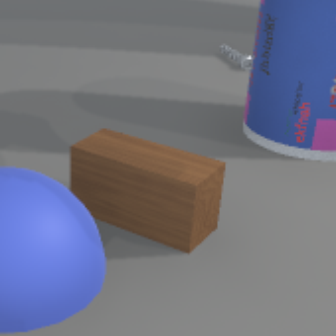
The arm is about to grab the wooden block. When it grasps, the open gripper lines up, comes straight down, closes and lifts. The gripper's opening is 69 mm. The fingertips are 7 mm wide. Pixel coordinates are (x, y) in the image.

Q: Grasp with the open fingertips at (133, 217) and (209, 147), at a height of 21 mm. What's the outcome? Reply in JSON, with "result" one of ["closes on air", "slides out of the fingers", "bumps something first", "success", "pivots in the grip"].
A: {"result": "success"}
